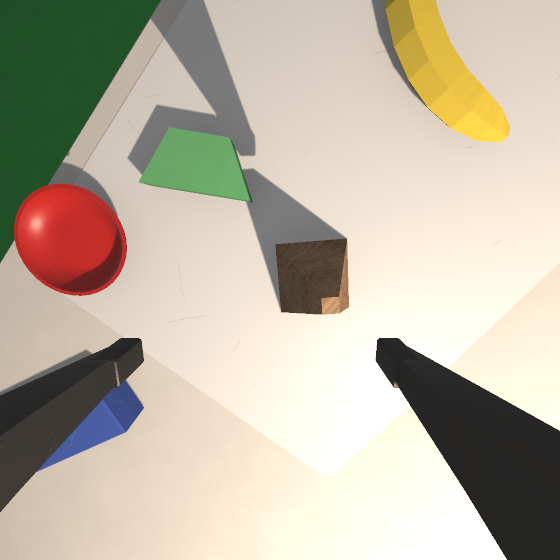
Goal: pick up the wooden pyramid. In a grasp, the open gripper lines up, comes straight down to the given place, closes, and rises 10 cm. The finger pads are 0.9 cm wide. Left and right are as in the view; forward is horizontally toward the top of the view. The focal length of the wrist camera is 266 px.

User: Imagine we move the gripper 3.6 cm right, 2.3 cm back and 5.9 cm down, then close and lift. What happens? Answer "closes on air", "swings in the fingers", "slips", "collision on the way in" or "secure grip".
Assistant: closes on air

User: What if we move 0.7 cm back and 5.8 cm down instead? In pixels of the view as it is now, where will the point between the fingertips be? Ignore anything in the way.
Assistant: [266, 319]

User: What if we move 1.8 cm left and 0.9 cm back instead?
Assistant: [220, 367]

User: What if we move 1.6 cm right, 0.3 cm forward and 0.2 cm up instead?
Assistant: [293, 345]

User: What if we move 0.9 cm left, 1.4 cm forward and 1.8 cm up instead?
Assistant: [232, 338]

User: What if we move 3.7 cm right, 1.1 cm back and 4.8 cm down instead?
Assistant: [323, 331]

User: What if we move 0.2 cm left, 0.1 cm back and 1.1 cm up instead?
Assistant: [252, 365]

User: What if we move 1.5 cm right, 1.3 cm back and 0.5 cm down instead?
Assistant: [292, 369]
